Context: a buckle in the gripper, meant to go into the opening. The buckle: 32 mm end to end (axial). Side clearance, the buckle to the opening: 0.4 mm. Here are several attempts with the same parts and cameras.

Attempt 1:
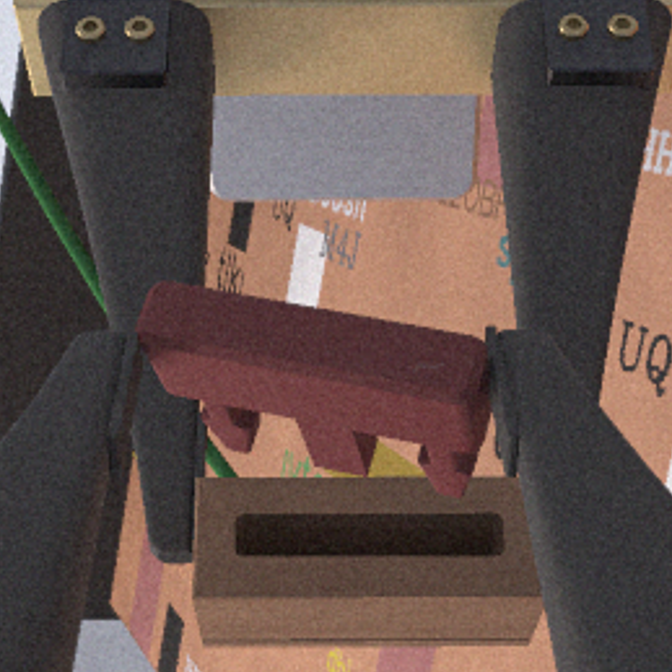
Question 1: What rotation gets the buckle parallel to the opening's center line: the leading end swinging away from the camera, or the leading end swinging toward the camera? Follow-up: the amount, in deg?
toward, 1°

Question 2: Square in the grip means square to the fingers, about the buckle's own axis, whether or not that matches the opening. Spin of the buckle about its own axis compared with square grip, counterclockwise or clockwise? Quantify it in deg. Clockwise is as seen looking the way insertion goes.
clockwise, 16°

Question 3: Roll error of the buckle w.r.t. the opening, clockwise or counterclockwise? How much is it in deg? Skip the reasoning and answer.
clockwise, 16°

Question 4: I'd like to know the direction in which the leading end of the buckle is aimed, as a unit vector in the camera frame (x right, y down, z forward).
[0.16, 0.45, 0.88]

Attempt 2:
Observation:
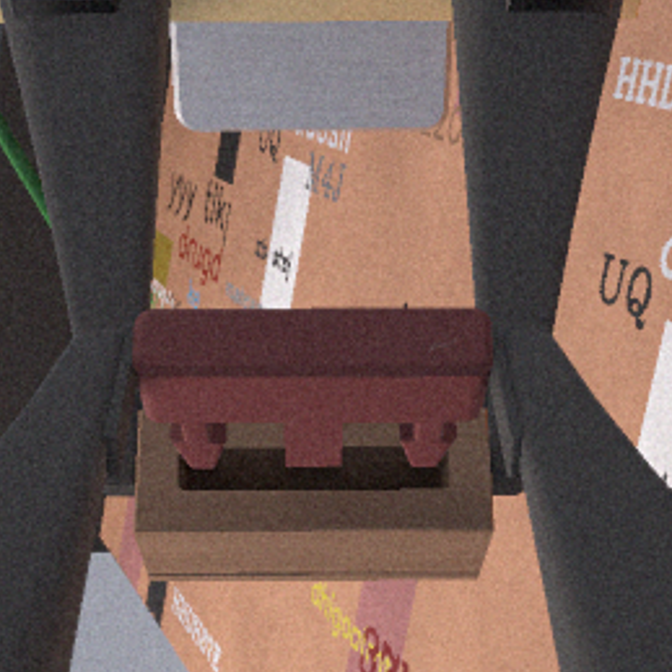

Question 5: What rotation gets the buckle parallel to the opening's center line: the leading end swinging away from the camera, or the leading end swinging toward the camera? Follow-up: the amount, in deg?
0°

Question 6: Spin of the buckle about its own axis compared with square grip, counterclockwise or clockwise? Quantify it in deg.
0°

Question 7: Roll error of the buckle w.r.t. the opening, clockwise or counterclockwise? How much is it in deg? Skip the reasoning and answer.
0°

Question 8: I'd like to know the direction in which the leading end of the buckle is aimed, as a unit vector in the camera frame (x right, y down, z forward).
[0.00, 0.42, 0.91]

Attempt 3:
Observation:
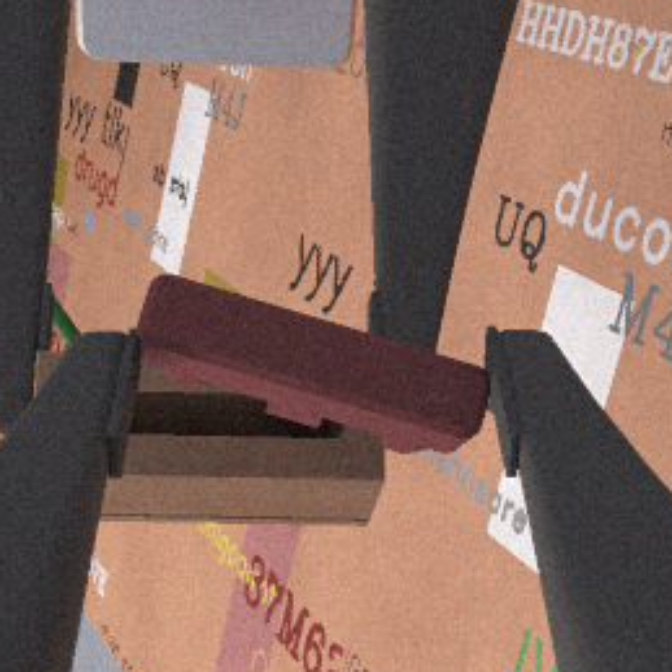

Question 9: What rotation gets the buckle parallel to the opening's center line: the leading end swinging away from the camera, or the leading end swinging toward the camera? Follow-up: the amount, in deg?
toward, 11°

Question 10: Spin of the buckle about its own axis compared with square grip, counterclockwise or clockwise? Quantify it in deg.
clockwise, 16°

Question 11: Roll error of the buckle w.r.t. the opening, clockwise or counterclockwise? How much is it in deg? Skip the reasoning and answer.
clockwise, 15°

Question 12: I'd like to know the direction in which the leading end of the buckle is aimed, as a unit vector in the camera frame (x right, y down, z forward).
[-0.07, 0.19, 0.98]

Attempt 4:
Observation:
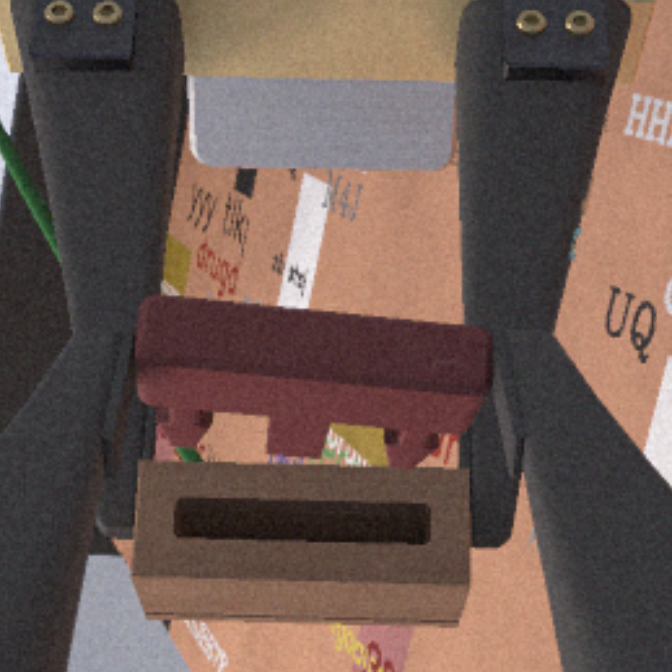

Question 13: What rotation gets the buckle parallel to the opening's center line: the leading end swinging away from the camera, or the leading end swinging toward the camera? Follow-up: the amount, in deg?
toward, 3°

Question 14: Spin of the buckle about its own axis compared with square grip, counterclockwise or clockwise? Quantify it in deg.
clockwise, 4°

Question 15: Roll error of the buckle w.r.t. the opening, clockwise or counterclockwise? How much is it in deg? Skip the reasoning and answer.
clockwise, 2°

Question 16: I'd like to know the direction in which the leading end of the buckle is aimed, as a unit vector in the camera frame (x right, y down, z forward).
[-0.09, 0.37, 0.92]

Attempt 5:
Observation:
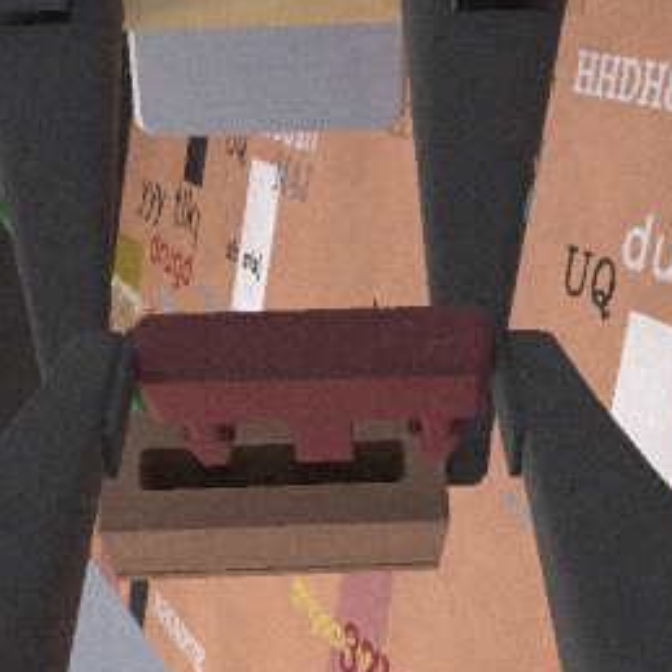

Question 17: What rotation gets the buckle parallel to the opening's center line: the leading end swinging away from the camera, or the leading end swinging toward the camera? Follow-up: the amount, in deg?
toward, 2°

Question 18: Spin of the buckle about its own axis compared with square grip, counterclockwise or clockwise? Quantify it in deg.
0°

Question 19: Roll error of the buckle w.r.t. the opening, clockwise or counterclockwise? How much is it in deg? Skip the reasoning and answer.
clockwise, 2°

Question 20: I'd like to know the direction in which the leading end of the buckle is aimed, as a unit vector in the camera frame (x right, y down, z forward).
[0.06, 0.40, 0.92]

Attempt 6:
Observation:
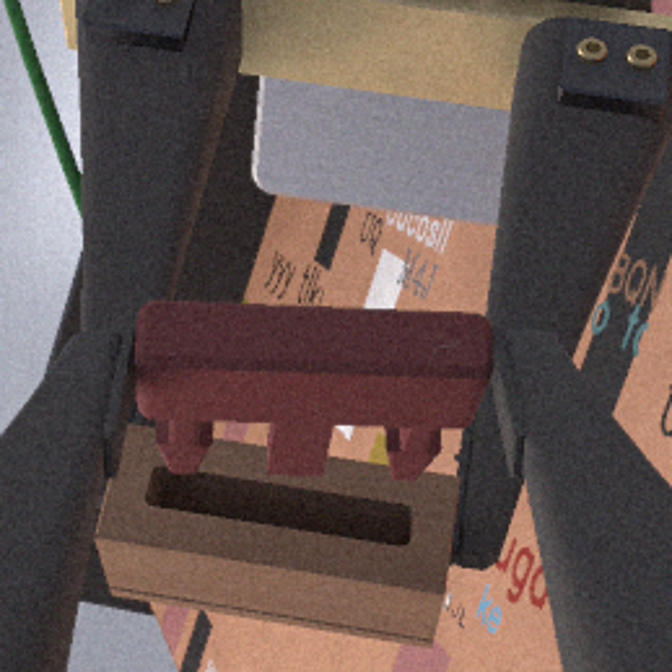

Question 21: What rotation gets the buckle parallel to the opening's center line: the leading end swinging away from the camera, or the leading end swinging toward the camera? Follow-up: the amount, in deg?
toward, 1°

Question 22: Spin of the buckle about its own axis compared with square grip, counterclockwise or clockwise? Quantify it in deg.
0°

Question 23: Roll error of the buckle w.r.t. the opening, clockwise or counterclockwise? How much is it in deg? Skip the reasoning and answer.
counterclockwise, 10°

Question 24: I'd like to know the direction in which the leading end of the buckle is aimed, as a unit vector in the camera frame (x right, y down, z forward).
[-0.08, 0.47, 0.88]

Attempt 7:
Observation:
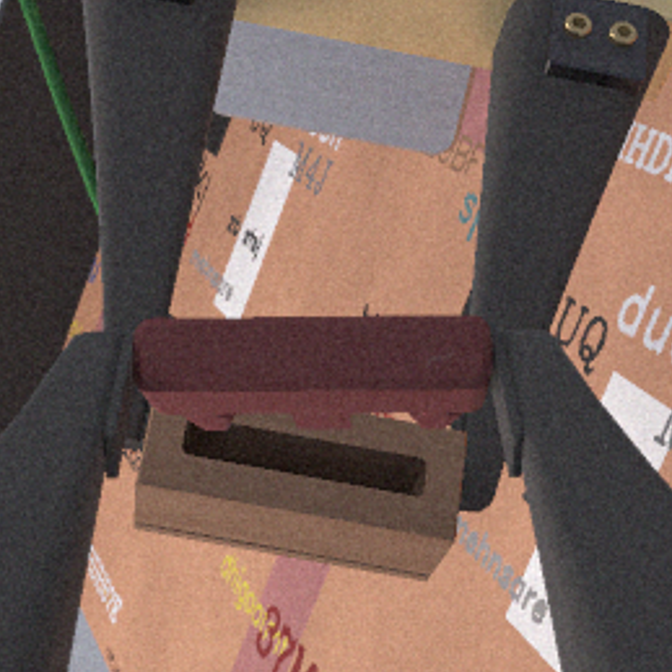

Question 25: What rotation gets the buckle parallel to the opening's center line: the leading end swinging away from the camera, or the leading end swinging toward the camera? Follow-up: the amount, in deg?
toward, 13°

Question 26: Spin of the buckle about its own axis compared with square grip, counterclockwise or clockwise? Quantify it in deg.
0°

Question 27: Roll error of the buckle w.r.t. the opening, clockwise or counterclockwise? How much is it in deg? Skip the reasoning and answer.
counterclockwise, 9°

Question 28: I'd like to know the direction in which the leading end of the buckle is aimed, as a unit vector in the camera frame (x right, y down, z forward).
[0.06, 0.23, 0.97]
